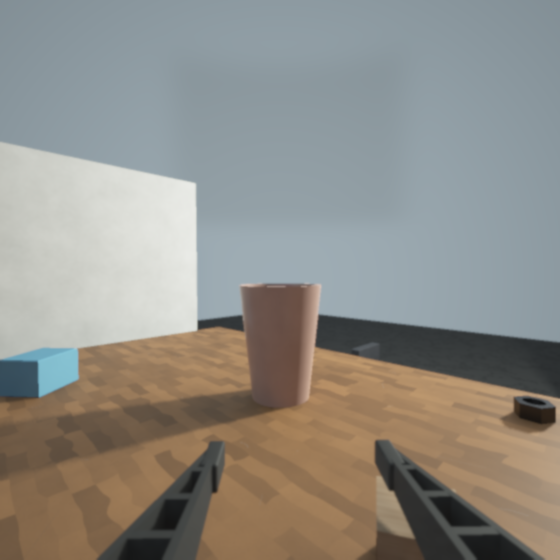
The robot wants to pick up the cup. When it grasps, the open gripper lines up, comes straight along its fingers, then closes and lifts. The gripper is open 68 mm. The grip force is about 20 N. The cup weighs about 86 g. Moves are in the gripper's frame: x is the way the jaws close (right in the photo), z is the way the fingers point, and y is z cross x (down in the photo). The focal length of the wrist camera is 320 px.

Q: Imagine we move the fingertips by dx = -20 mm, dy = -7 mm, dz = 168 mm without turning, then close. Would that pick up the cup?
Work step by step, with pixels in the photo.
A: Open fingertips: (232, 349) and (301, 348)
Their height above the table: 52 mm
Way in: a finger hits the cup at (303, 346).
Answer: No.

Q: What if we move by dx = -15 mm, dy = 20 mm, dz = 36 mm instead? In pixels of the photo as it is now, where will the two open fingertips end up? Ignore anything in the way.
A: (209, 451) and (329, 450)

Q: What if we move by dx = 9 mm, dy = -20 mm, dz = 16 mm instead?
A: (248, 396) and (383, 395)
